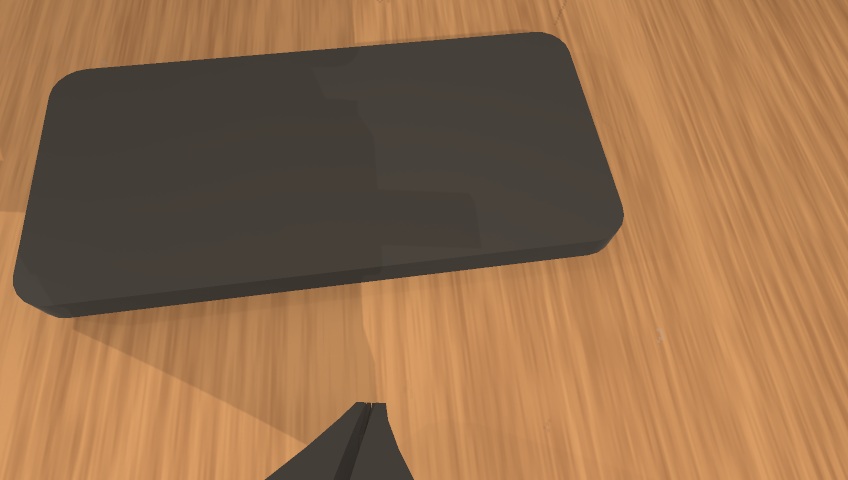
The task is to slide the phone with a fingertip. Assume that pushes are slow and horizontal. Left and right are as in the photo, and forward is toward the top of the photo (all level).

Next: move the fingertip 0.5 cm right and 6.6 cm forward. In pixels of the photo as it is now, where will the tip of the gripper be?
(398, 179)

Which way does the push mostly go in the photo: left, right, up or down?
up

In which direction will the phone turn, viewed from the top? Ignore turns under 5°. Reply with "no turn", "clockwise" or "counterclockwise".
counterclockwise

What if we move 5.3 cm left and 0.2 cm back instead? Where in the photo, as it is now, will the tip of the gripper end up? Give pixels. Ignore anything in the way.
(120, 443)

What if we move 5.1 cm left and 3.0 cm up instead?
(48, 415)

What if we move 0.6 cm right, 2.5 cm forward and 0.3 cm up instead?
(399, 319)
